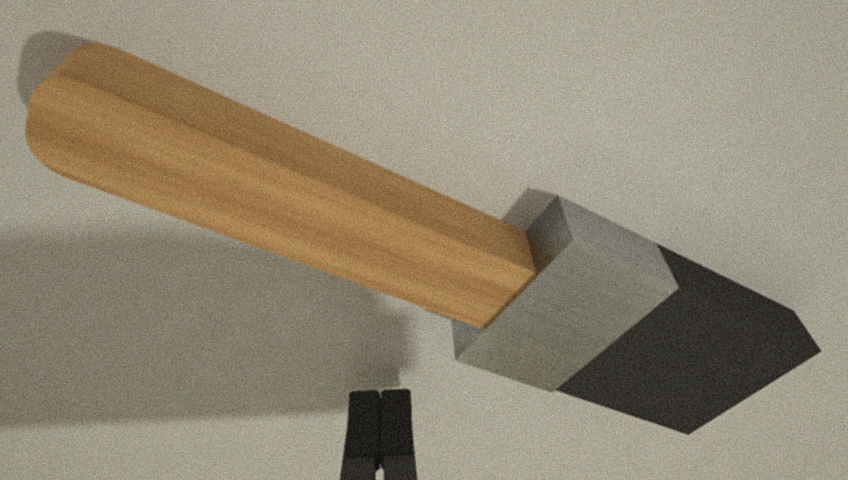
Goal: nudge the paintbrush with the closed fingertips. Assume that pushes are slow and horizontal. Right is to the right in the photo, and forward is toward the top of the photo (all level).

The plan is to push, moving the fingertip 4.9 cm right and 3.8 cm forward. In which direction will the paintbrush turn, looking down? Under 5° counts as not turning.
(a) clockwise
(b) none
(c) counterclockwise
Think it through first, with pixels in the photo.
The push goes from (381, 398) to (608, 286).
In the photo, it goes mostly right.
The center of mass is at (521, 288).
The push's line passes below the center of mass.
Pushing right, below the center of mass, turns it counterclockwise.
Answer: c
